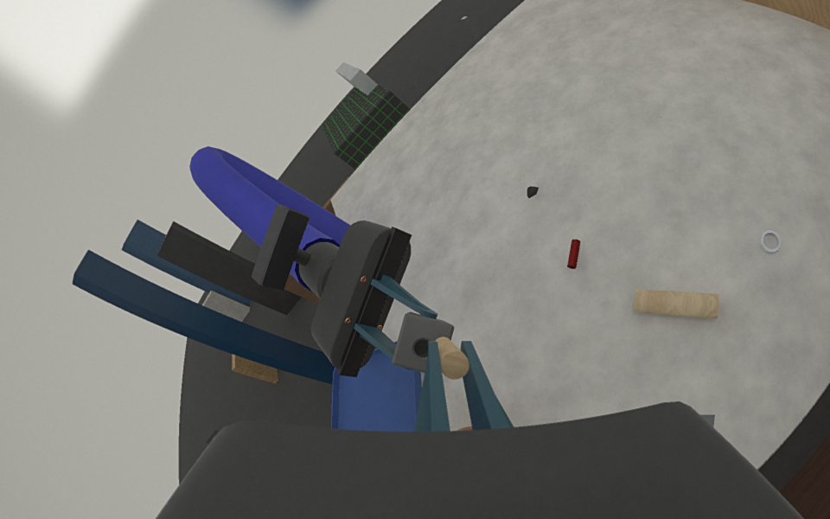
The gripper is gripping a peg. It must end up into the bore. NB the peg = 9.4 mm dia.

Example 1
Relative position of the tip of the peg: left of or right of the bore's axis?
right
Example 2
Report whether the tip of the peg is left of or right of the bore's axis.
right
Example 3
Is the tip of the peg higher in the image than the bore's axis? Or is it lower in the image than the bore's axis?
higher
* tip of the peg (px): (442,346)
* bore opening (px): (423,348)
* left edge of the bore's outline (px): (414,348)
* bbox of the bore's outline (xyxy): [414, 339, 432, 357]
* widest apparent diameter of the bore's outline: 19 px
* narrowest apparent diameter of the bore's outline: 18 px
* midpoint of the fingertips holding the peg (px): (448,350)
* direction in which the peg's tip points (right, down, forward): [0.01, 0.14, 0.99]
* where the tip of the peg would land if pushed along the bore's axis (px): (441,343)
